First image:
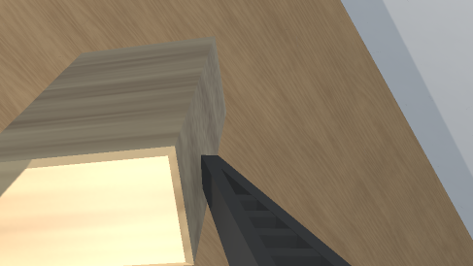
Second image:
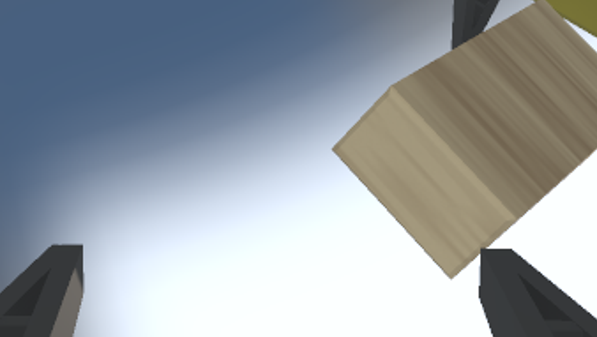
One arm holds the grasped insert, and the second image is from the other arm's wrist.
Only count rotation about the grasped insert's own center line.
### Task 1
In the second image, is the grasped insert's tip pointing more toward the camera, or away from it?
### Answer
Toward
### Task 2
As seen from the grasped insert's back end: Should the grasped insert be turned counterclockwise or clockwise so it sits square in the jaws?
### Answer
Clockwise
